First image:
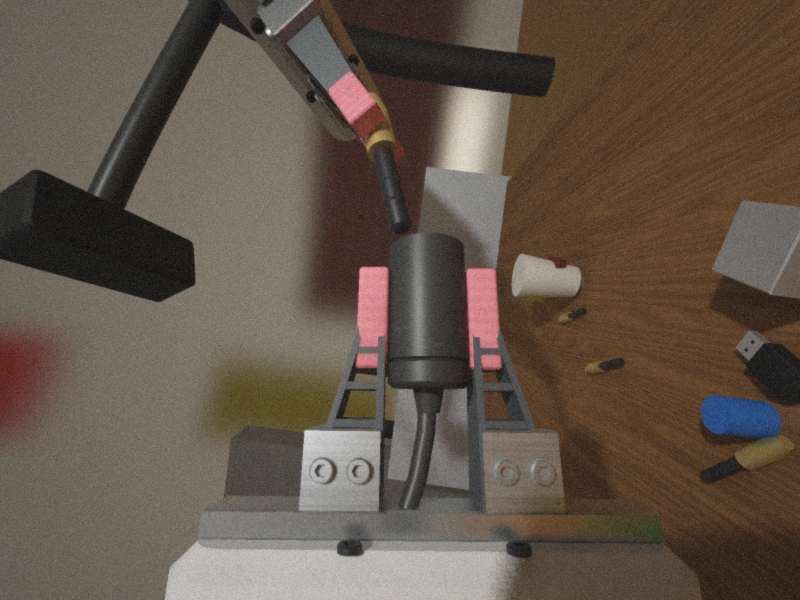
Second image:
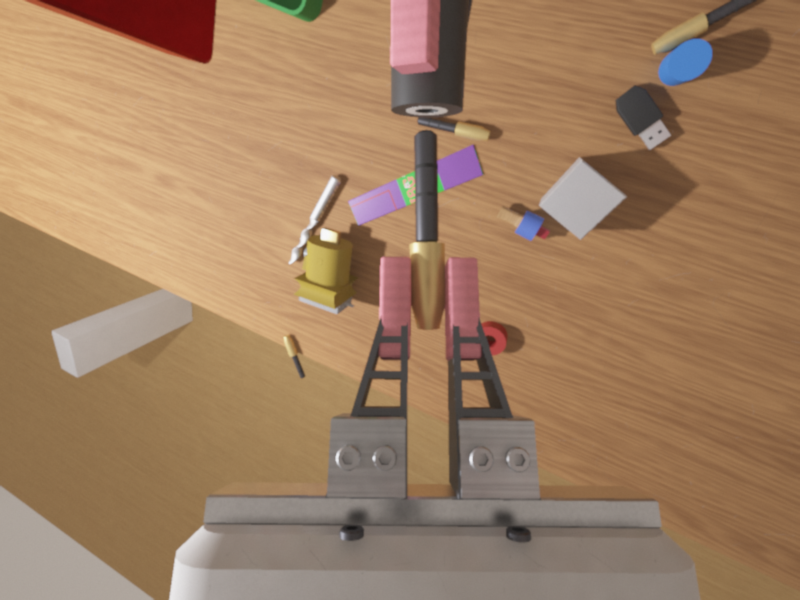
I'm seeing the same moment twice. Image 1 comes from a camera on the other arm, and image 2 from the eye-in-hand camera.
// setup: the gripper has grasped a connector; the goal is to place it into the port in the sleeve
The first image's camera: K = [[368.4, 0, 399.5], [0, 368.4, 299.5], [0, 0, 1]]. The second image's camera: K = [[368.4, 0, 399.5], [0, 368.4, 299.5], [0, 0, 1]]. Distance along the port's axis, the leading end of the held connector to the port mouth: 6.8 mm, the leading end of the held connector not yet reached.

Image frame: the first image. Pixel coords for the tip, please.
x=401, y=230
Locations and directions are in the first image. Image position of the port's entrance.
x=426, y=249
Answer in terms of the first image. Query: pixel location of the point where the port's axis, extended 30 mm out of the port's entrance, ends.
x=425, y=157
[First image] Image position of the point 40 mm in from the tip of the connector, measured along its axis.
x=377, y=129
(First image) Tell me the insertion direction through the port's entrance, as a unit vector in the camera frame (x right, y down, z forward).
[-0.01, 0.96, -0.27]
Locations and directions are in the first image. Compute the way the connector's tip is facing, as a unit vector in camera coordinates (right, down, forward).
[0.20, 0.91, -0.37]
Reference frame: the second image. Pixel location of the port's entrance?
x=426, y=110
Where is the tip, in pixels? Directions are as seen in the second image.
x=425, y=133
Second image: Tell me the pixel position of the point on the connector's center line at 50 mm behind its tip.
x=428, y=316
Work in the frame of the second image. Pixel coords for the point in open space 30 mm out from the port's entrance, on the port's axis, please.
x=423, y=218
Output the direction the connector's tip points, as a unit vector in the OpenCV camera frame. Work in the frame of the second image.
[-0.02, -1.00, -0.05]
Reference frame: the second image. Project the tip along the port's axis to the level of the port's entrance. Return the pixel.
x=426, y=105
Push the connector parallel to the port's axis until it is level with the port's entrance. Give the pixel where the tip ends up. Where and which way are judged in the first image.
x=401, y=251
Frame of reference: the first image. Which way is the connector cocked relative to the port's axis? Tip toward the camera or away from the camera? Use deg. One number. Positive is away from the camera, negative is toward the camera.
-6
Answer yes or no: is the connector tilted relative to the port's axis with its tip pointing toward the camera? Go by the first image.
Yes
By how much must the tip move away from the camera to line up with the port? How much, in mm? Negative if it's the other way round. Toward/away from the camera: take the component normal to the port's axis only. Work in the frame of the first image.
-1.8
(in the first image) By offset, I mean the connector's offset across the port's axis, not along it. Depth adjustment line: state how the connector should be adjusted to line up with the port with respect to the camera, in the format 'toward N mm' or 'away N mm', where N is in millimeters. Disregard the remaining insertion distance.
toward 1.8 mm
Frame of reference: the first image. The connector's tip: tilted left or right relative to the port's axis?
Right
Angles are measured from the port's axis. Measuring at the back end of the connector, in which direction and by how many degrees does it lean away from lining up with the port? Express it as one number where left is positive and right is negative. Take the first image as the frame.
+12°
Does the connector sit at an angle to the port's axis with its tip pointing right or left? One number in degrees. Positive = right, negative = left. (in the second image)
-2
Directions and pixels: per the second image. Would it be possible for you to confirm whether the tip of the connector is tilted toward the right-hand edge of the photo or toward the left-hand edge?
It is tilted toward the left-hand edge.
